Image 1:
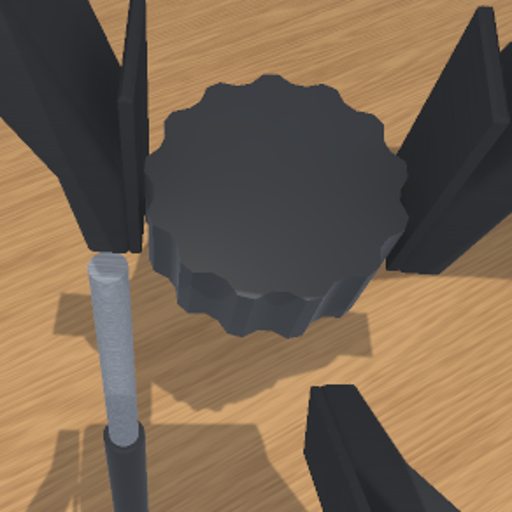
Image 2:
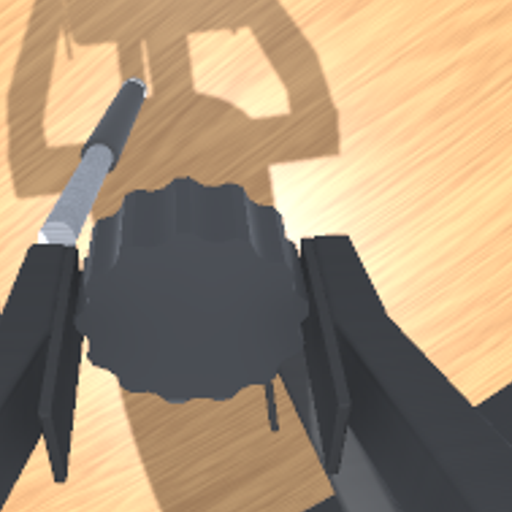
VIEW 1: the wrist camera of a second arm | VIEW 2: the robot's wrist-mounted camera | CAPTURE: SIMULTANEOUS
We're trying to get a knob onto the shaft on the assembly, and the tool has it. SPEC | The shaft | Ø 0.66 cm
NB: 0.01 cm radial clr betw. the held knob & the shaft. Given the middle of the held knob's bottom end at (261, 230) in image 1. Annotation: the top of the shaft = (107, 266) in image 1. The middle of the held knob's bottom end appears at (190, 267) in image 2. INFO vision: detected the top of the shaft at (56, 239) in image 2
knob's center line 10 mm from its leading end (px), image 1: (271, 194)
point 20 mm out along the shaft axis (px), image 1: (98, 172)
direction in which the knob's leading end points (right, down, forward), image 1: [0.03, 0.40, 0.92]
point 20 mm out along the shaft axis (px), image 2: (32, 285)
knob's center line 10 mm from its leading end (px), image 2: (192, 309)
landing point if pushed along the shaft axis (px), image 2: (191, 242)
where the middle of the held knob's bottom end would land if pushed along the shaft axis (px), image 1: (253, 278)
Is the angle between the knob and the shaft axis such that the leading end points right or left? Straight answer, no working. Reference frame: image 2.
left
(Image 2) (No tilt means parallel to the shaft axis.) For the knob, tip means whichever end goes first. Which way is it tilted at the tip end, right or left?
left
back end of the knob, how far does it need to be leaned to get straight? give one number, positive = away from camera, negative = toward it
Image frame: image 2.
-15.0°
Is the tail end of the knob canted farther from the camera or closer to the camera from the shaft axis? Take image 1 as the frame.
closer
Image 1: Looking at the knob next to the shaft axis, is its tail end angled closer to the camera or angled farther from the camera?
closer
